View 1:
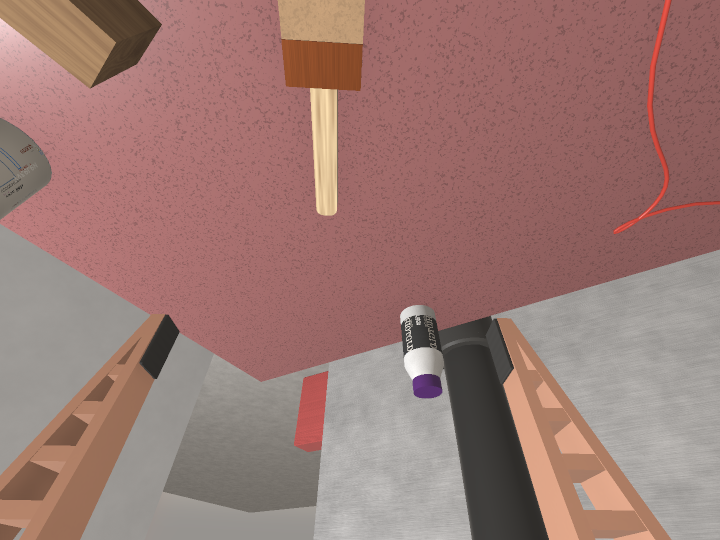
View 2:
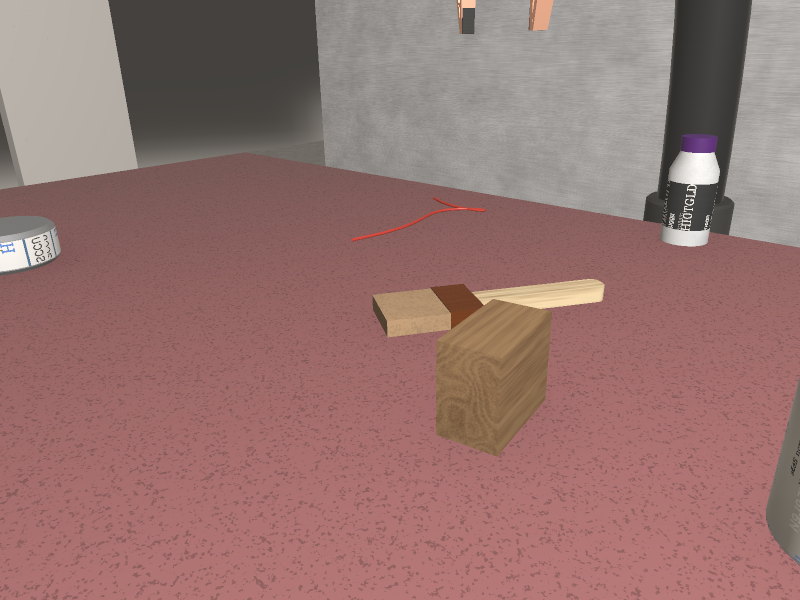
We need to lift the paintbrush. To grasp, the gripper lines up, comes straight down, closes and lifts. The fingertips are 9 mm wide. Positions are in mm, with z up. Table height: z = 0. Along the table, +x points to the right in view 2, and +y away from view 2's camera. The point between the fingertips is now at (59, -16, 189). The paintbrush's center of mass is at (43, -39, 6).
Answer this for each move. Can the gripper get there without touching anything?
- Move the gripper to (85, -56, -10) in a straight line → No.
